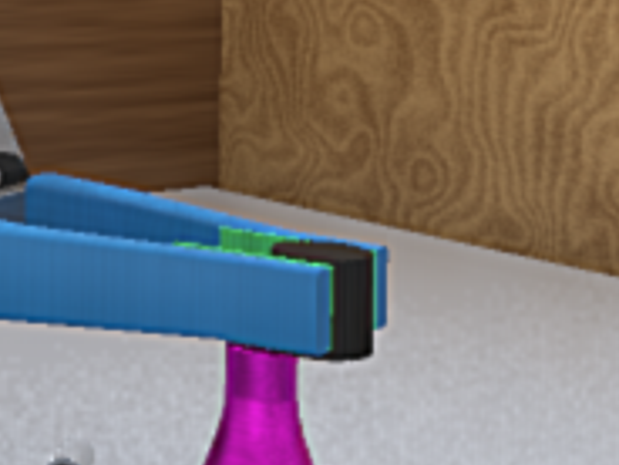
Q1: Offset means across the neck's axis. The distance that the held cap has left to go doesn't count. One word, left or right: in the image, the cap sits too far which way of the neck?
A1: right
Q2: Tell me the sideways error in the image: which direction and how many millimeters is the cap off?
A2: Right, 13.9 mm
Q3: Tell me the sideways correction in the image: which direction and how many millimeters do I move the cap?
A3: Left, 13.9 mm
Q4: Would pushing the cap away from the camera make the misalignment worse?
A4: No
